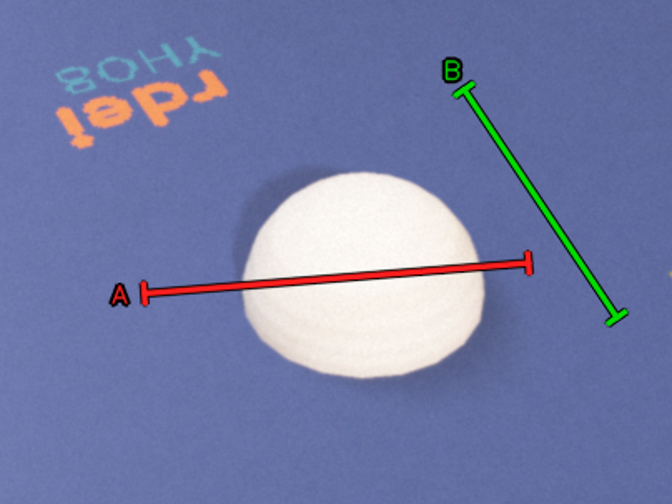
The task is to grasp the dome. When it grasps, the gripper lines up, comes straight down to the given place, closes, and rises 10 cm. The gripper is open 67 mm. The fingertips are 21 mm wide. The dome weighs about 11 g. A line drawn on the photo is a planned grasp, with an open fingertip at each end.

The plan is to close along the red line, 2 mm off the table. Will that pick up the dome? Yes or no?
Yes
